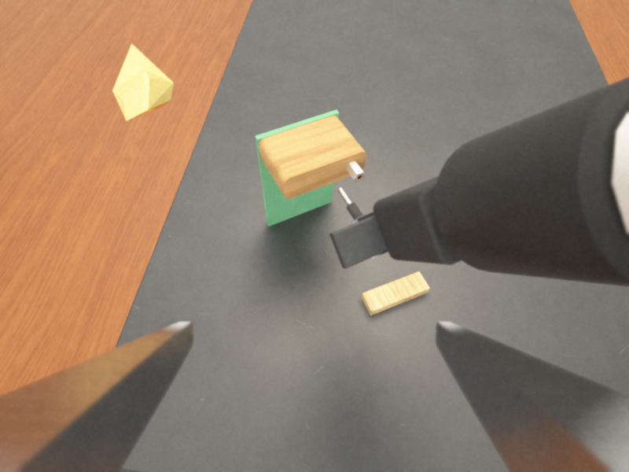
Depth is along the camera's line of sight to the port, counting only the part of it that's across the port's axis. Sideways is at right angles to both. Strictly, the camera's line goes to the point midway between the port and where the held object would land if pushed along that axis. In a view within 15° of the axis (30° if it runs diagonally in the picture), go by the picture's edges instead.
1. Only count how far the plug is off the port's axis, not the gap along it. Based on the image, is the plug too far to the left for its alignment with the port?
Yes
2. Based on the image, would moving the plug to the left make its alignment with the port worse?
Yes
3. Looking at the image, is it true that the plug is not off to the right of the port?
Yes
